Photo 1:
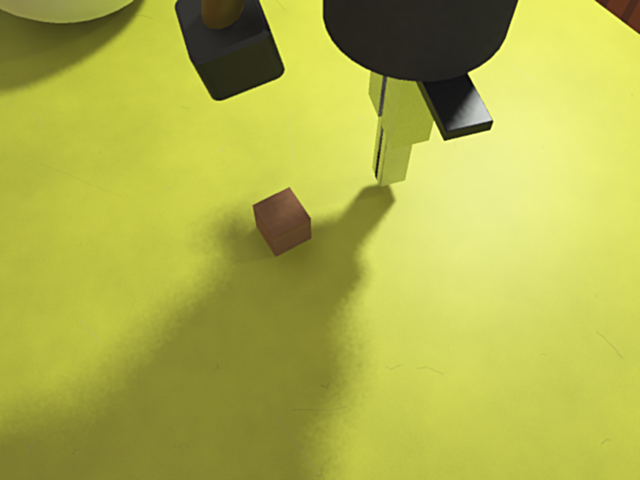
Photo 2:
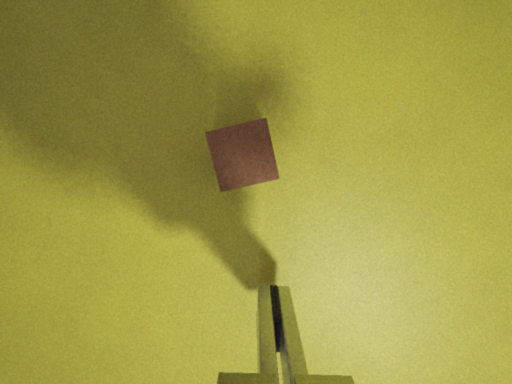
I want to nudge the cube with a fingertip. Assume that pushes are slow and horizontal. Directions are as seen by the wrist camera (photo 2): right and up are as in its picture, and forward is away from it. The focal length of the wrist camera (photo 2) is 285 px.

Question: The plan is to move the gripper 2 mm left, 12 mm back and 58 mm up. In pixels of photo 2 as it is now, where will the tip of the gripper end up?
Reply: [270, 168]

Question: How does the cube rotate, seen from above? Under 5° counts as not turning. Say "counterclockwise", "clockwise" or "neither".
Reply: counterclockwise
